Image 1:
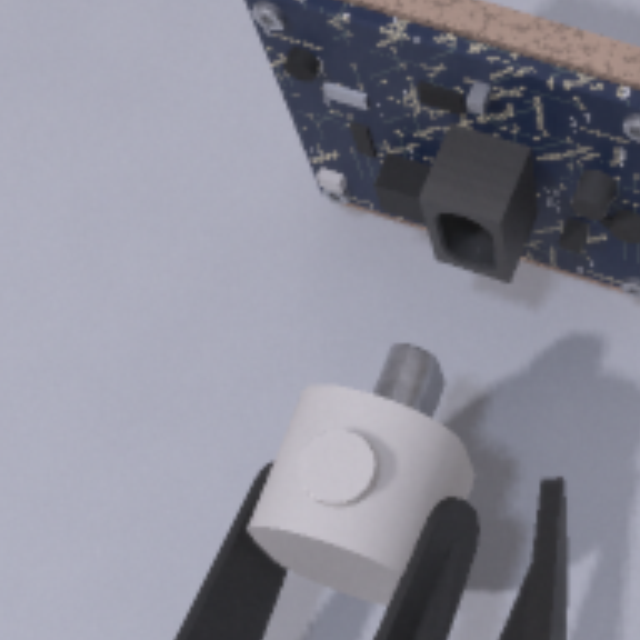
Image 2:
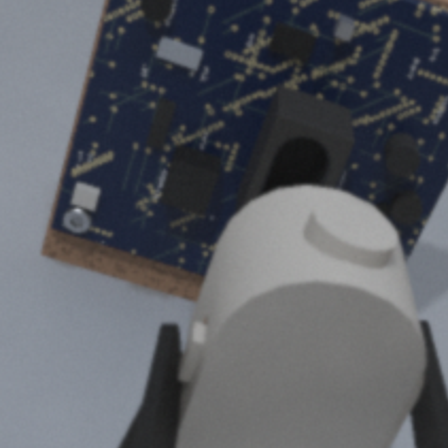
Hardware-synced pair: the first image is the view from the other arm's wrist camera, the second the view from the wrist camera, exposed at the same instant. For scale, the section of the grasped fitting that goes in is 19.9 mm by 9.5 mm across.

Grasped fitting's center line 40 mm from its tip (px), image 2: [296, 401]
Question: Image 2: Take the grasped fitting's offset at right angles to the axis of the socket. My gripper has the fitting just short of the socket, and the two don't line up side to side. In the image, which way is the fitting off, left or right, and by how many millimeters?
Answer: Left, 0.8 mm
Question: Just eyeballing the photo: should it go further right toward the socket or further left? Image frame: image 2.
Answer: It should go further right.
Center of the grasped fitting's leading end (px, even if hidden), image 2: [289, 260]
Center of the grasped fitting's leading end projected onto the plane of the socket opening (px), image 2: [288, 194]
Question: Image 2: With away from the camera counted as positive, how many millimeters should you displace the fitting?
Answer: -1.8 mm
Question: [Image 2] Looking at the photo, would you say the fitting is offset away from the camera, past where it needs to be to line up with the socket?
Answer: Yes
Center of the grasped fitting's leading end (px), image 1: [419, 363]
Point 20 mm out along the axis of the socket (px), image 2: [293, 235]
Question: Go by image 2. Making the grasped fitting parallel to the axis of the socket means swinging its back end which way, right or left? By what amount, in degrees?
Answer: Left, 1°
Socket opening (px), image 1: [466, 242]
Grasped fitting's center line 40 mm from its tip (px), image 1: [347, 556]
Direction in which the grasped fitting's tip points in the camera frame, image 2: [-0.02, -0.59, 0.81]
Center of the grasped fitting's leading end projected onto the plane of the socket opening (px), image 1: [467, 246]
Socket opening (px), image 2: [292, 186]
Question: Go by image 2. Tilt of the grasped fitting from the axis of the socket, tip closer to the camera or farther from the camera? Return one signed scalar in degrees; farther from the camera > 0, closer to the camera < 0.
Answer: -1
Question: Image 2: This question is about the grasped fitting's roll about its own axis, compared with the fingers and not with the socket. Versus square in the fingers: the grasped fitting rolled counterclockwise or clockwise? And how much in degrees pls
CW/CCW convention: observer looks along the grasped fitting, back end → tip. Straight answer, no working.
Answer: Clockwise, 20°
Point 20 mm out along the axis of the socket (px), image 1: [430, 332]
